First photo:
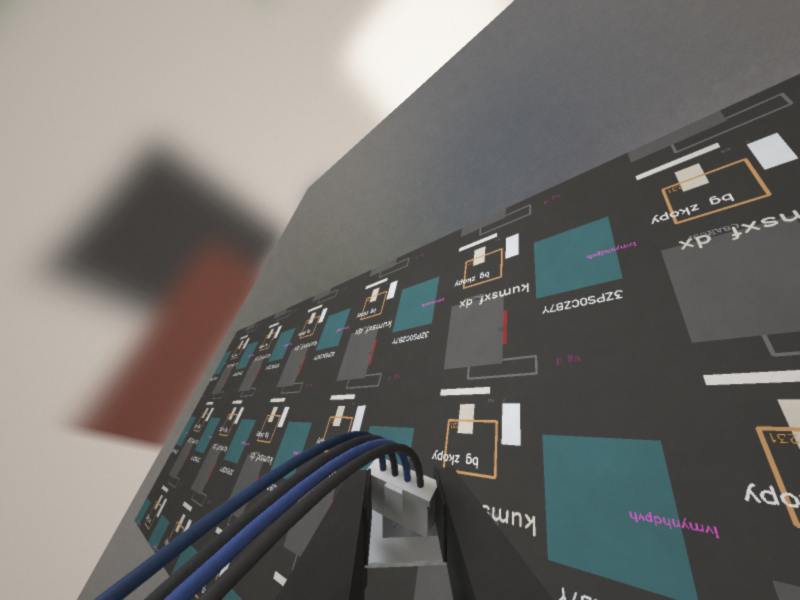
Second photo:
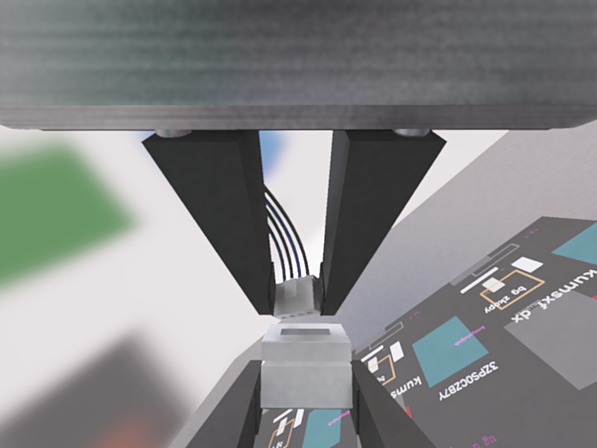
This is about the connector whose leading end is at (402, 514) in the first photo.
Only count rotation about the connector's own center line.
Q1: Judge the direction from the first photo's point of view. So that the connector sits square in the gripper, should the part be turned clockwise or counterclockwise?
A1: Counterclockwise
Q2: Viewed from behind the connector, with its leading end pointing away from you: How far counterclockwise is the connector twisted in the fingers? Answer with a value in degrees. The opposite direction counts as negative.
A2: -31
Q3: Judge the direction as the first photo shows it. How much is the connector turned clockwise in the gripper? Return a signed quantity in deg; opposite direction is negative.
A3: 31
